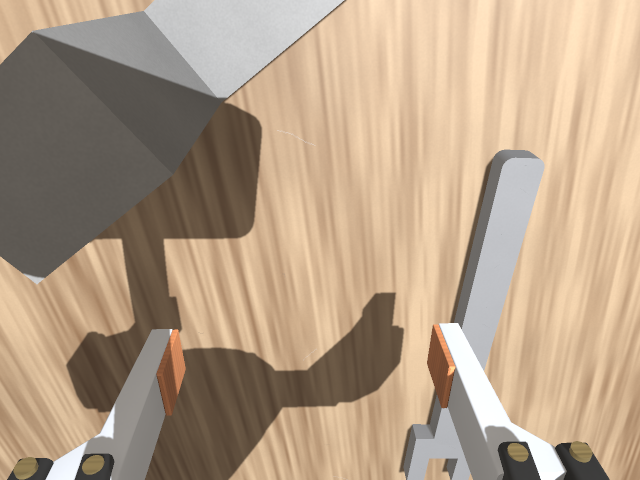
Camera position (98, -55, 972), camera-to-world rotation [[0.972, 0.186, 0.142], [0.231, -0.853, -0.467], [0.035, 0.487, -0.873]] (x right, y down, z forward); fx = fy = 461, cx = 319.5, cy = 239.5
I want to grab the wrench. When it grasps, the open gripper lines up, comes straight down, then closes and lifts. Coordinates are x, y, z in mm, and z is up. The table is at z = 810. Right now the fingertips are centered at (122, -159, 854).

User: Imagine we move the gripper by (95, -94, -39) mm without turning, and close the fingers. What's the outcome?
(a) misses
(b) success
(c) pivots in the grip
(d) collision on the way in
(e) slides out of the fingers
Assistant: b

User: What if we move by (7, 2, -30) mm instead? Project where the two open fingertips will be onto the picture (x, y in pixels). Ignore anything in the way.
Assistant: (219, 295) and (430, 291)

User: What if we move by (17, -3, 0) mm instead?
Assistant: (232, 362) and (472, 357)

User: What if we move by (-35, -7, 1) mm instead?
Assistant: (70, 351) and (323, 345)

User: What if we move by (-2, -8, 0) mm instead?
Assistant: (174, 364) and (416, 359)
